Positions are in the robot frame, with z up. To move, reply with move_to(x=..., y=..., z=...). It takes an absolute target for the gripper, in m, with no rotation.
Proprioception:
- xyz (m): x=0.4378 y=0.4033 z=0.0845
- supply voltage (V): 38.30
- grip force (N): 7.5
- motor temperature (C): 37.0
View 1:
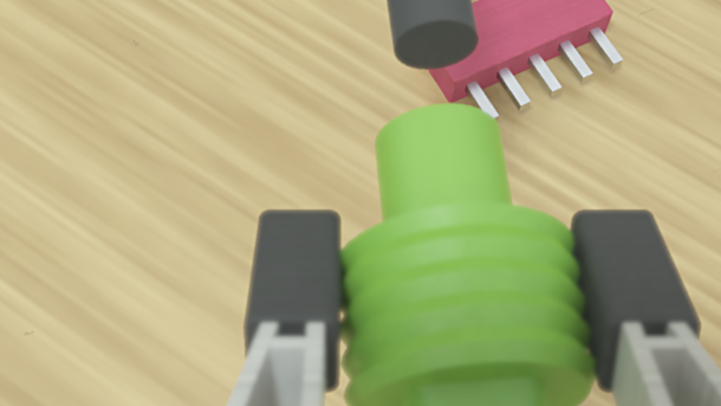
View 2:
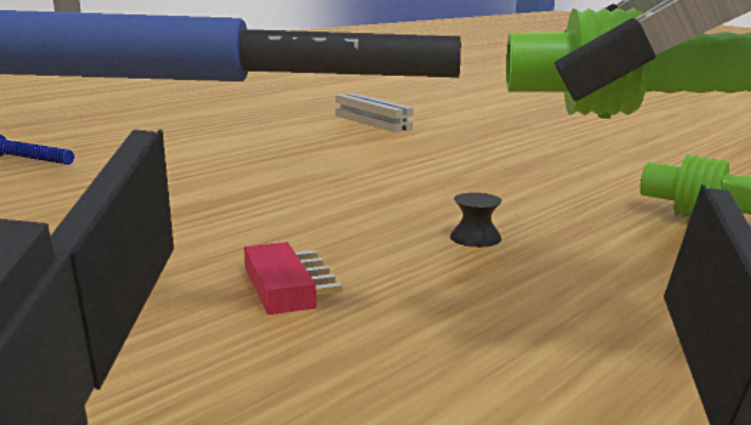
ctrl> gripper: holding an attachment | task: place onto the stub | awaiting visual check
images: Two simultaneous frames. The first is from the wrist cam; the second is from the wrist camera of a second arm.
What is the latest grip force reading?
7.5 N
